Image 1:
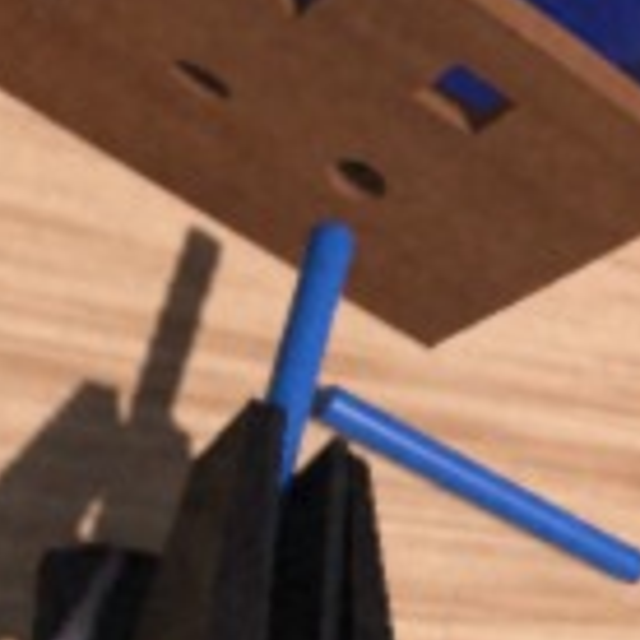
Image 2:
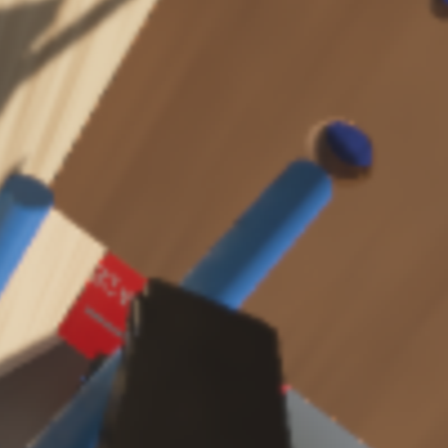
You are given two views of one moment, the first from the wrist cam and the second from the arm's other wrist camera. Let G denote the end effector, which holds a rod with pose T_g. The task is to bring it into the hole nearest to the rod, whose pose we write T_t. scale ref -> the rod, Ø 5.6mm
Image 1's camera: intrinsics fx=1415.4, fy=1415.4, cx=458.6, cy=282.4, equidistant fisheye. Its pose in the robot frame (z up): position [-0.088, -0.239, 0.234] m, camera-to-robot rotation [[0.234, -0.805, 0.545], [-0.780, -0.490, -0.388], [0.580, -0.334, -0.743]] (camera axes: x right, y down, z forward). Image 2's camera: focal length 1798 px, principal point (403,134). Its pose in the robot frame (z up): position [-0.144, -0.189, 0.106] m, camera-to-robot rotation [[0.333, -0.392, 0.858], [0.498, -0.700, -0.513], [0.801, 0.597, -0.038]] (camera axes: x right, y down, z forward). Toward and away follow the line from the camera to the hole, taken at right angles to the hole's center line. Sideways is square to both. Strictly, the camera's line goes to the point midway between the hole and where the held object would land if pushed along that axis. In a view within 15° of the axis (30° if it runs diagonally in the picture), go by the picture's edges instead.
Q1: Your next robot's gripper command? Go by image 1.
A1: Swing the rod's tail end 4 degrees left, pivoting on its leading end. Shift the rod 0.05 cm right. Then guide it straight in.
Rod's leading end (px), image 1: (333,233)
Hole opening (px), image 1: (356,180)
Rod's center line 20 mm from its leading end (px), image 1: (295,371)
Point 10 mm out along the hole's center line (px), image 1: (334,241)
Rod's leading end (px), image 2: (308,182)
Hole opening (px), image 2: (340,153)
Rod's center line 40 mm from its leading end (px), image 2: (116,398)
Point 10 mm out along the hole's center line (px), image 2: (305,192)
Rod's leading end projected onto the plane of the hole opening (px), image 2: (339,148)
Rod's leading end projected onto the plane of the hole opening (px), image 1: (352,180)
